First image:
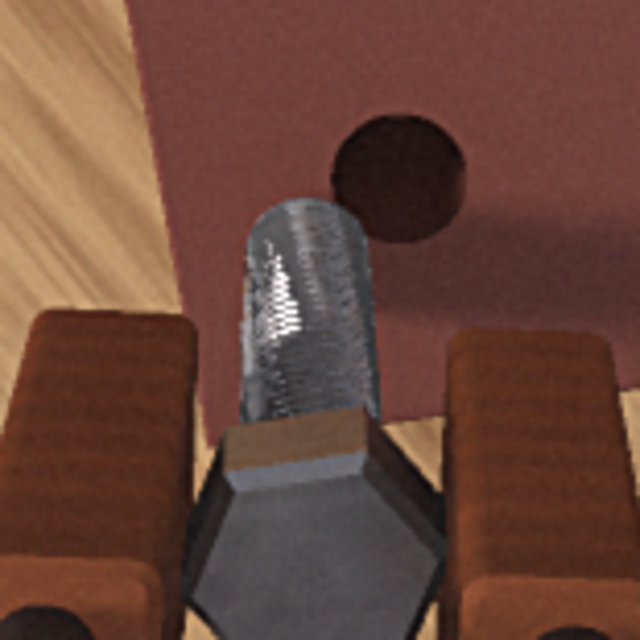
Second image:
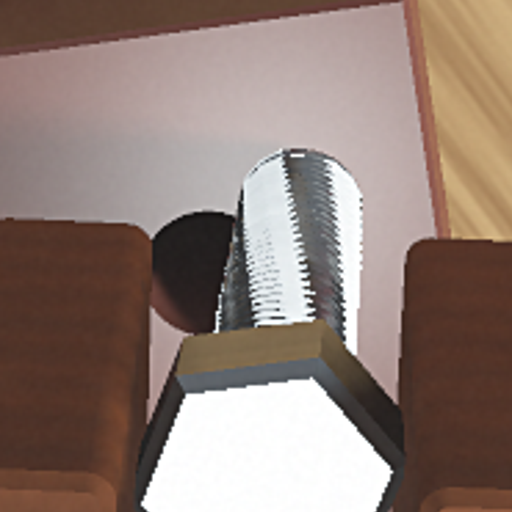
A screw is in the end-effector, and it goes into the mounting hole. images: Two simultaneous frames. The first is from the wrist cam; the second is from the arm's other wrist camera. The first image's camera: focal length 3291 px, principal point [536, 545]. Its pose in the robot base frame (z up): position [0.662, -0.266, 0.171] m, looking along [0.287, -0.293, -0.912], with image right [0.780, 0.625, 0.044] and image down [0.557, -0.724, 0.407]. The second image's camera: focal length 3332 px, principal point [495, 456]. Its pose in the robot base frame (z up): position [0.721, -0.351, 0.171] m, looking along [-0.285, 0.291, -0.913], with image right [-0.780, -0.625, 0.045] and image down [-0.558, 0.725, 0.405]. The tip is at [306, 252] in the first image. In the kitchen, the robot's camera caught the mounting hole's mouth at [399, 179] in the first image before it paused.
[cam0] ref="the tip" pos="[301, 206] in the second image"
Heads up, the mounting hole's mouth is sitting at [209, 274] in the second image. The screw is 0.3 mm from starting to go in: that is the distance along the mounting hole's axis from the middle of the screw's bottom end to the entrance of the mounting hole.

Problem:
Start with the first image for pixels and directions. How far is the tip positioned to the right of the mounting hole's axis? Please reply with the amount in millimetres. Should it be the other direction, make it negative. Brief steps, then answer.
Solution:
Tip at [306, 252], mounting hole at [399, 179]
Gap along the axis ≈ 0.3 mm
Pushed straight in, it lands at [307, 250]
Its miss has a component of 91.0 px to the left
Scale that way ≈ 21.23 px/mm
Offset = 91.0 / 21.23 = 4.3 mm
Final answer: -4.3

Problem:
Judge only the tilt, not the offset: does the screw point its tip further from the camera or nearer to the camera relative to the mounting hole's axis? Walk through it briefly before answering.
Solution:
Tip at [306, 252]
30 mm back along its center line: [314, 526]
If it were straight, that would be at [292, 503]
The difference has a component of 22.4 px further from the camera
At about 23.48 px/mm, that's 22.4 / 23.48 = 1.0 mm
Its back end leans asin(1.0 / 30) = 2° that way, so its tip points nearer to the camera
Final answer: nearer

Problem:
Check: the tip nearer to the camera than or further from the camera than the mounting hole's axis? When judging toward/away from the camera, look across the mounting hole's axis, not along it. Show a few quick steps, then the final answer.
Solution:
The first image: tip at [306, 252], mounting hole at [399, 179]
The second image: tip at [301, 206], mounting hole at [209, 274]
Let g be the gap along the axis, d the offset away from the first image's camera, and s the offset to the right in the first image
s ≈ -4.3 mm
In the first image it looks 3.4 mm out along the axis: 0.3 g + 0.95 d + 0.04 s = 3.4
In the second image it looks -3.6 mm out along the axis: 0.36 g - 0.93 d + 0.08 s = -3.6
Solving: g = 0.4 mm, d = 3.6 mm
Final answer: further

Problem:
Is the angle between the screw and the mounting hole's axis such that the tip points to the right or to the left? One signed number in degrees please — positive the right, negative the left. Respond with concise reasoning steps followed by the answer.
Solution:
Tip at [306, 252]
30 mm back along its center line: [314, 526]
If it were straight, that would be at [292, 503]
The difference has a component of 22.2 px to the right
At about 25.67 px/mm, that's 22.2 / 25.67 = 0.9 mm
Its back end leans asin(0.9 / 30) = 2° that way, so its tip points to the left
Final answer: -2
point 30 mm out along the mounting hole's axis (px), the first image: [404, 416]
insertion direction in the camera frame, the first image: [-0.04, -0.41, 0.91]
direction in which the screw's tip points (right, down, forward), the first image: [-0.07, -0.44, 0.90]
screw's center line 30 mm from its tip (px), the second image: [272, 441]
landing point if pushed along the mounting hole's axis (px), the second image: [301, 204]

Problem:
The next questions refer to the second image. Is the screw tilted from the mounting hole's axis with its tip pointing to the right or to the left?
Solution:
right
